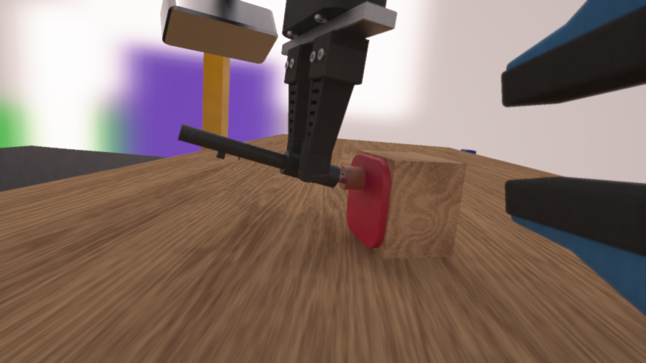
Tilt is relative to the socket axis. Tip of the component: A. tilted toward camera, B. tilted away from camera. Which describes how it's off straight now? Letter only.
B
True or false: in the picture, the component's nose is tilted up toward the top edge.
False
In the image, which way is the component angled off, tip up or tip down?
Tip down
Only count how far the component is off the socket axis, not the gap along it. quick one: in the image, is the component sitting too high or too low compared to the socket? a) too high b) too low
b
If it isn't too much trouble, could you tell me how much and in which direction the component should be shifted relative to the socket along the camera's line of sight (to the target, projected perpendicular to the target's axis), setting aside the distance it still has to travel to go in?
6.4 mm away from the camera
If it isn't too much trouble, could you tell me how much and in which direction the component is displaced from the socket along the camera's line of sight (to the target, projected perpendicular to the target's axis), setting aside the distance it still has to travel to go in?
6.4 mm toward the camera
